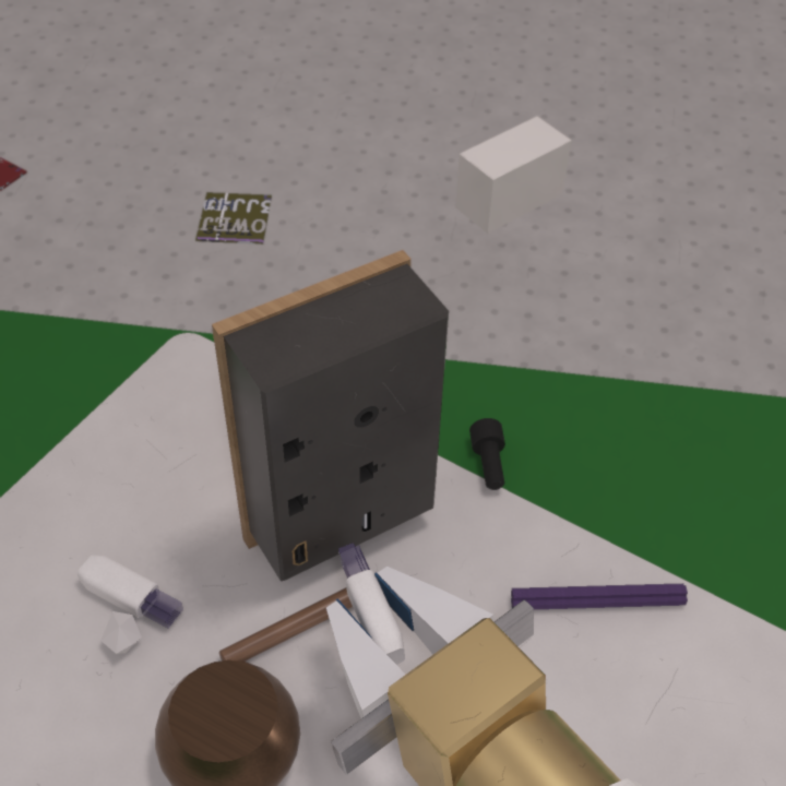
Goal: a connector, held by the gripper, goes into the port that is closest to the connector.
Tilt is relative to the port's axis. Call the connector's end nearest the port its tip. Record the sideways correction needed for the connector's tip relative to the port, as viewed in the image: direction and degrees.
Left, 8.5°

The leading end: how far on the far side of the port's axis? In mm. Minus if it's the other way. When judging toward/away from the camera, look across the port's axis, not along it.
2.2

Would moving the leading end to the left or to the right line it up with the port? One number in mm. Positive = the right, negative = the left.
-6.7

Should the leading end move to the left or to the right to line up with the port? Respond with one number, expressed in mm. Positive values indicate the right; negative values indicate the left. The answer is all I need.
-6.7

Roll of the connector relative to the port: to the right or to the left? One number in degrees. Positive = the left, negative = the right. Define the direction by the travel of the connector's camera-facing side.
4.3
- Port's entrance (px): (295, 505)
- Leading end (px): (346, 552)
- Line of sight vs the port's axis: 57.9 deg
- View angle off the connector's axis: 59.5 deg
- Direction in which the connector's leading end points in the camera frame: [-0.38, -0.71, 0.60]

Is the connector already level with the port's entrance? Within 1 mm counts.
No
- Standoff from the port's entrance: 31.4 mm
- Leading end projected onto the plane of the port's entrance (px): (310, 498)
